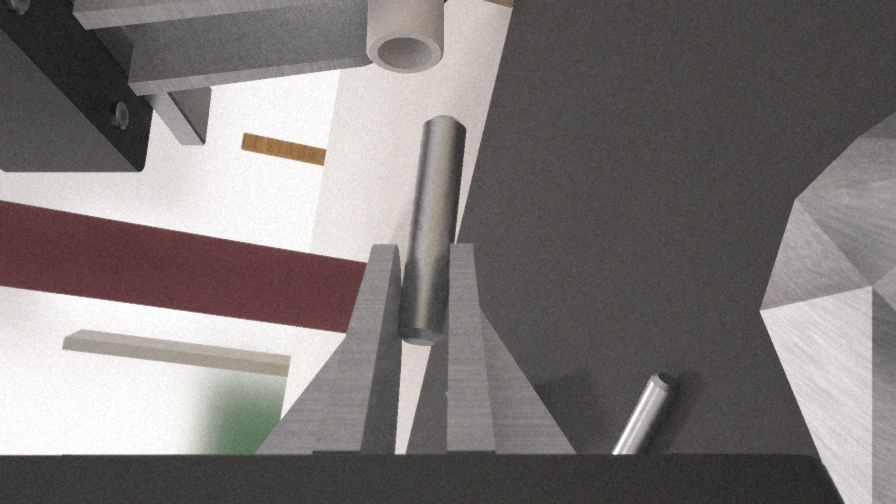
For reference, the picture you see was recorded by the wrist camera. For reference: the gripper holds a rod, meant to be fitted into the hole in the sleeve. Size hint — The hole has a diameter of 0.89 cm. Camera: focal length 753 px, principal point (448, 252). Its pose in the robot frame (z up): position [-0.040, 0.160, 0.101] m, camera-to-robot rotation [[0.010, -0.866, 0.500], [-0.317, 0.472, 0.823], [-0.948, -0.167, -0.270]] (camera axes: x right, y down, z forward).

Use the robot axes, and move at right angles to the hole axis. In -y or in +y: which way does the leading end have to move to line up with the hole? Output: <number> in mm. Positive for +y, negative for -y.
2
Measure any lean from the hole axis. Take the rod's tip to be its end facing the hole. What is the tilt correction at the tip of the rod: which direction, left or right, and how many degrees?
Left, 6°
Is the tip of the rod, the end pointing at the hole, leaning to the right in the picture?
Yes
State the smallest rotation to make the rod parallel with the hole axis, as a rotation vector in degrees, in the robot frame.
[-1, -6, 1]
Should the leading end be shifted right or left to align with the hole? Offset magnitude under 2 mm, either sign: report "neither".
left
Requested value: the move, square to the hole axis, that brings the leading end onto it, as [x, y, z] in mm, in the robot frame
[-0.2, 1.6, 6.3]
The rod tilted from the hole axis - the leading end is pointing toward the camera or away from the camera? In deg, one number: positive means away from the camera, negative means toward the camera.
0
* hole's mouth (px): (405, 53)
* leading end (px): (445, 122)
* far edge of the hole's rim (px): (405, 68)
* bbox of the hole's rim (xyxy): [377, 37, 432, 68]
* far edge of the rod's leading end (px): (444, 129)
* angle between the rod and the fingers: 38°
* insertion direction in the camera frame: [0.00, -0.95, 0.32]
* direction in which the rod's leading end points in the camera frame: [0.10, -0.94, 0.33]
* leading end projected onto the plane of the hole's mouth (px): (445, 55)
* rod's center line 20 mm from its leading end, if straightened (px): (445, 243)
